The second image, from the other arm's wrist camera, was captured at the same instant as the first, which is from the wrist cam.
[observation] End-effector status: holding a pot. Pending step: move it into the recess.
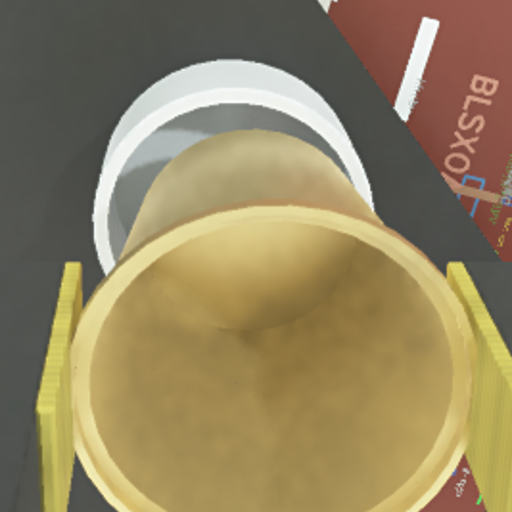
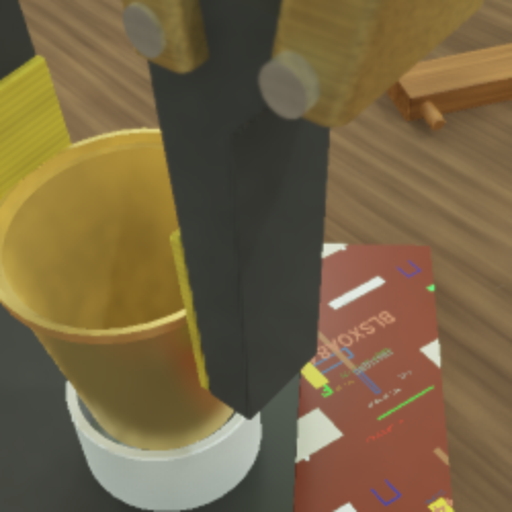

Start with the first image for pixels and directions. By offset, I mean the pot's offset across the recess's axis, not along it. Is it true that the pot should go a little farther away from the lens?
No
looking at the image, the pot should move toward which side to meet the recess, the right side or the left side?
the left side
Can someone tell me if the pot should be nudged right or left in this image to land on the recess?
It should be nudged left.
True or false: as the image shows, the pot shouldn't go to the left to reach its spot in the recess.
False
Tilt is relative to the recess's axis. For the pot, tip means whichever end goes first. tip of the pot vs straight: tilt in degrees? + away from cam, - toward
-4°
